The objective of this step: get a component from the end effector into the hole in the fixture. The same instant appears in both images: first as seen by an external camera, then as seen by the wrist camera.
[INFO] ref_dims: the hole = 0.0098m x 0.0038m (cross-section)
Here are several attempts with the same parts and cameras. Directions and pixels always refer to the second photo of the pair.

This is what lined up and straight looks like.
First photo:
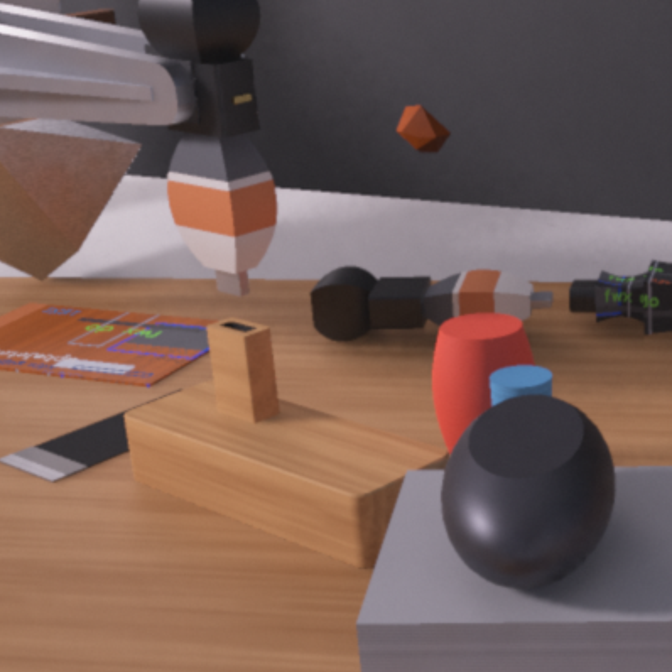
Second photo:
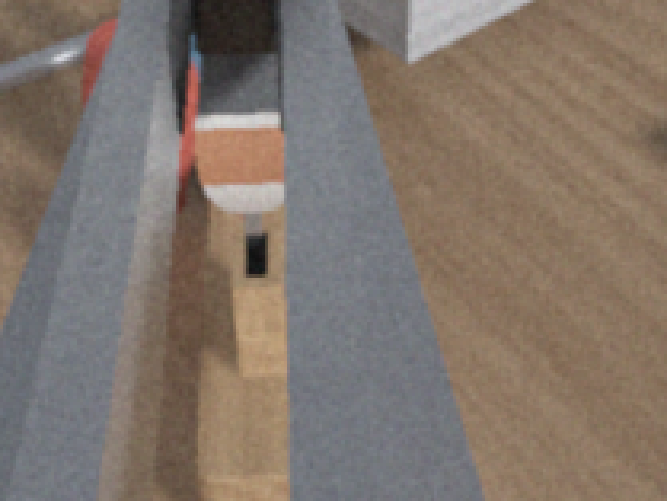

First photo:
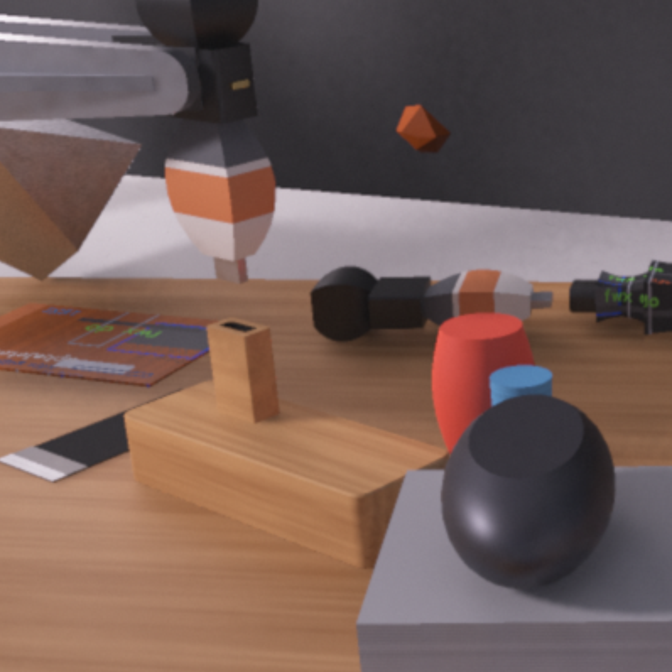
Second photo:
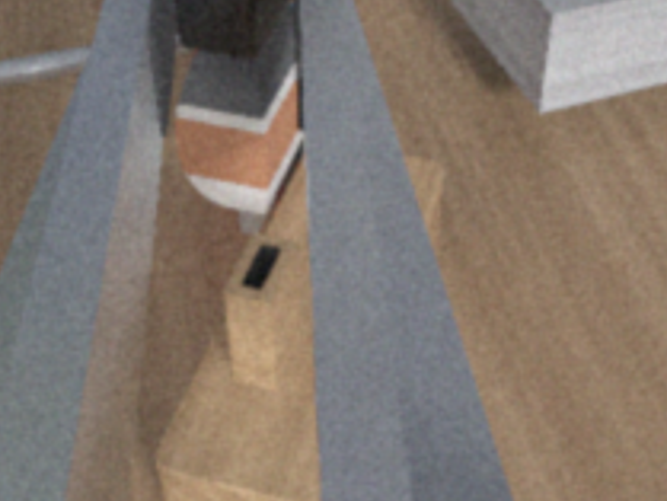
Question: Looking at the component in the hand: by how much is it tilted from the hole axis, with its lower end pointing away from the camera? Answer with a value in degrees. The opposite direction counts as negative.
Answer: 0
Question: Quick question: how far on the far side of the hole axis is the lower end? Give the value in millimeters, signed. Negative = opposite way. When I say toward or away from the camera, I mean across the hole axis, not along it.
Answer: 0
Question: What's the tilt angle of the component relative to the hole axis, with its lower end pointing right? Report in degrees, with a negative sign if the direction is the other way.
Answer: 0
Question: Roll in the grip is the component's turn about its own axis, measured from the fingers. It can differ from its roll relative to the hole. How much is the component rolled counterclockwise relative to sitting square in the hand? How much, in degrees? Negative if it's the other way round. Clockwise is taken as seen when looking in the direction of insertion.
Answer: -20
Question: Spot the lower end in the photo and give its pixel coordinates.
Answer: [258, 215]
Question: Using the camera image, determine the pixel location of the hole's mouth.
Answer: [261, 266]

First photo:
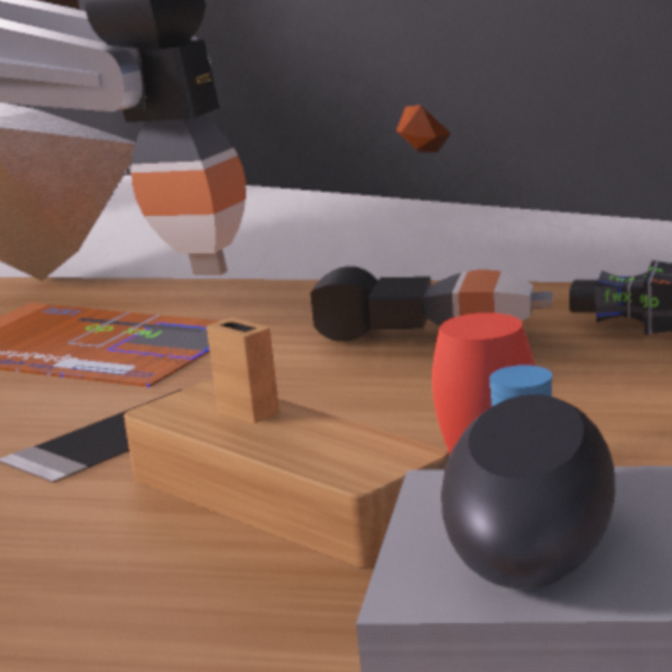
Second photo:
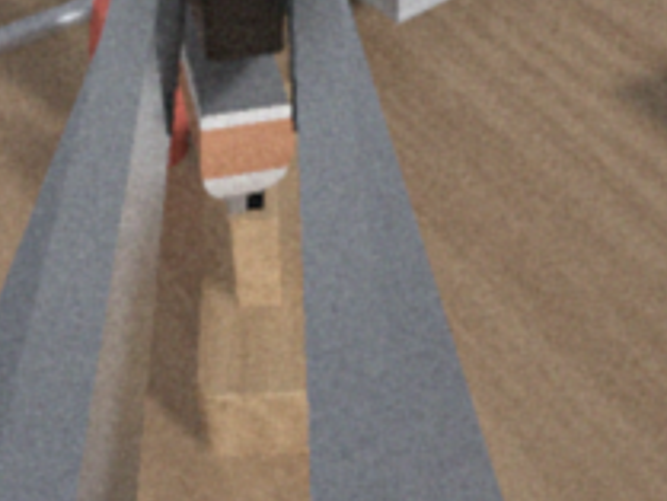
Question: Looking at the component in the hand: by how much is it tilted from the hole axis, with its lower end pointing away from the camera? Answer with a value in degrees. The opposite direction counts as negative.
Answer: +5
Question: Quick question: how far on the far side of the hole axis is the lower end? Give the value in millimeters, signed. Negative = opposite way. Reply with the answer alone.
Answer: -11
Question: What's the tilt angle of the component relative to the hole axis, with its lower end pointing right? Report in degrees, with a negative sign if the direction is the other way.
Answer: -3
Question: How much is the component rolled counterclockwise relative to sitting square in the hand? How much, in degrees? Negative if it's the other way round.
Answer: +13
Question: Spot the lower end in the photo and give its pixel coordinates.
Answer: [231, 194]
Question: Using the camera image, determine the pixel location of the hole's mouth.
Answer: [252, 190]

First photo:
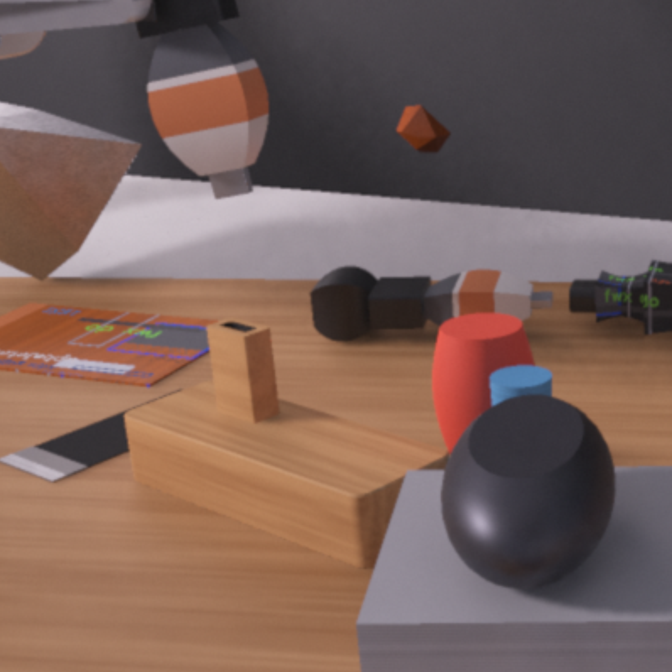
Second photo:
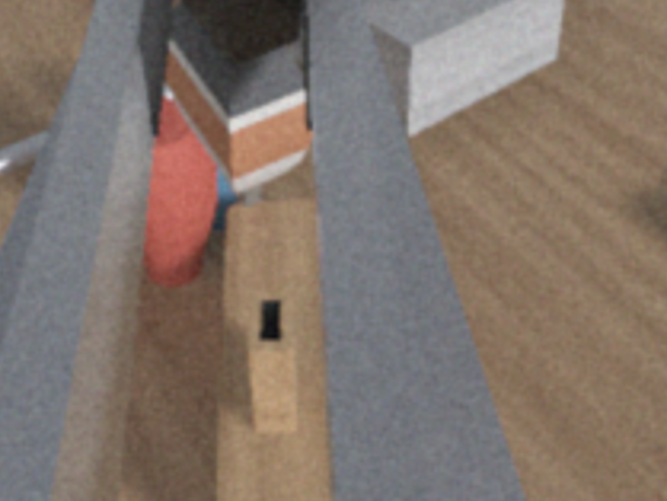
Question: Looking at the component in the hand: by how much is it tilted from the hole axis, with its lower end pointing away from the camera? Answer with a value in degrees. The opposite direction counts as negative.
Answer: +11
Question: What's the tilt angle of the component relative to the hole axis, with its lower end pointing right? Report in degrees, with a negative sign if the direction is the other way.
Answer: -1
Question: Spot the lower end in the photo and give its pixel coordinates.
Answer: [239, 187]
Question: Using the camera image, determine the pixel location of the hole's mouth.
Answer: [270, 320]
